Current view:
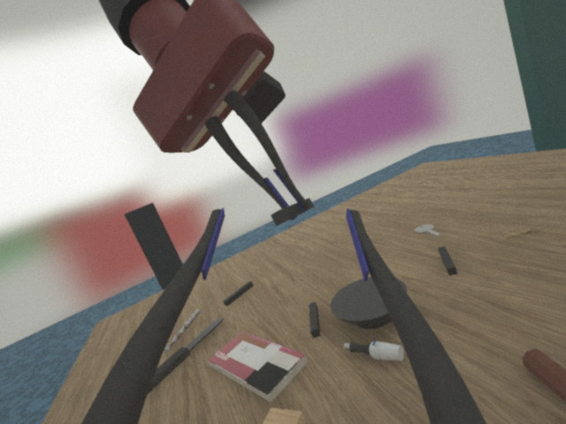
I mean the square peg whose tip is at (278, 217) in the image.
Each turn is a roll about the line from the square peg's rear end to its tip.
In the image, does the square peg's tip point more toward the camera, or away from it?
toward
